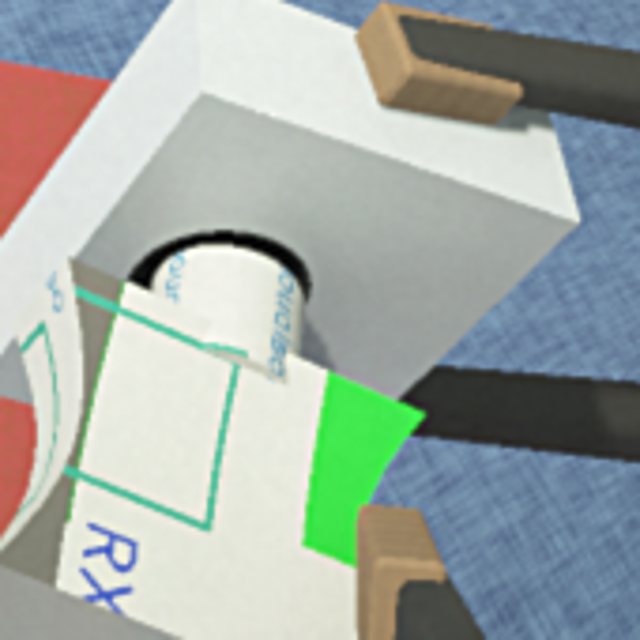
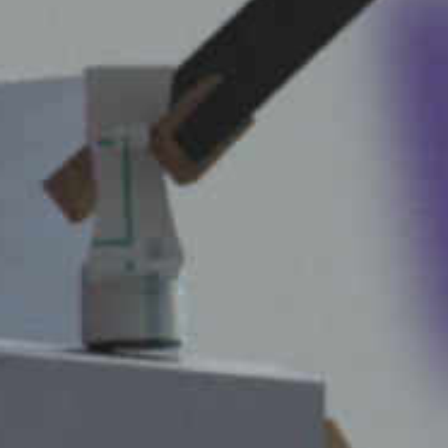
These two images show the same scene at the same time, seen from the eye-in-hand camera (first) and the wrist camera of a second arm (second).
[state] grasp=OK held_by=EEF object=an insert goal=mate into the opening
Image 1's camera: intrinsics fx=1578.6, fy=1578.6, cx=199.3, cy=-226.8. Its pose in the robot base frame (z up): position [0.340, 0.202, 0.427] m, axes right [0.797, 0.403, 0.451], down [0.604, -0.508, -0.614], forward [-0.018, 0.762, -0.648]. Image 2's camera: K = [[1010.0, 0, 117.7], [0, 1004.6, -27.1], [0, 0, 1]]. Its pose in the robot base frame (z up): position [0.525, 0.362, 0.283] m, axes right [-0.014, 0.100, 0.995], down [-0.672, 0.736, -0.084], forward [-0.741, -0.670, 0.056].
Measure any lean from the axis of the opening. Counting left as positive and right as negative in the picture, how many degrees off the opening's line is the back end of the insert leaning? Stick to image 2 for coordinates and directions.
6°
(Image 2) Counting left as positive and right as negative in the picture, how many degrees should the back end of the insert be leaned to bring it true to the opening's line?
-6°
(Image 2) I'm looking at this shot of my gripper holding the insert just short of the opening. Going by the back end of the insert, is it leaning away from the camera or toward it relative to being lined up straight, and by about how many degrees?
Away from the camera, 9°
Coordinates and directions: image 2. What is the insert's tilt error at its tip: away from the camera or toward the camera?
The tip is off by 9° toward the camera.
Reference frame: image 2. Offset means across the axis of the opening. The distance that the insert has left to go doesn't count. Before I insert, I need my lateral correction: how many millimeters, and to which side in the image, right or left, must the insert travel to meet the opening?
2 mm, left
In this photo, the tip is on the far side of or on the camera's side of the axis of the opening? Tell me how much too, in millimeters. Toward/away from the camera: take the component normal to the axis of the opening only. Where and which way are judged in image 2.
0 mm
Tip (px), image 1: x=229, y=291
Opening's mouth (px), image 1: x=218, y=290
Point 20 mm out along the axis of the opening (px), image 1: x=228, y=468
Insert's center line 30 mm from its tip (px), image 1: x=184, y=580
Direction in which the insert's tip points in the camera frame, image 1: [0.15, -0.60, 0.79]
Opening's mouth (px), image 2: x=118, y=354
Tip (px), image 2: x=133, y=345
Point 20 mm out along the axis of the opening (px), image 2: x=129, y=221
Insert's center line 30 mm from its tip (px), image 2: x=127, y=155
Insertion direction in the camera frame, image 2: [-0.09, 0.94, -0.32]
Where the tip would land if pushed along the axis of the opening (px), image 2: x=132, y=355
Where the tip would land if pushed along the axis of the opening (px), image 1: x=228, y=279
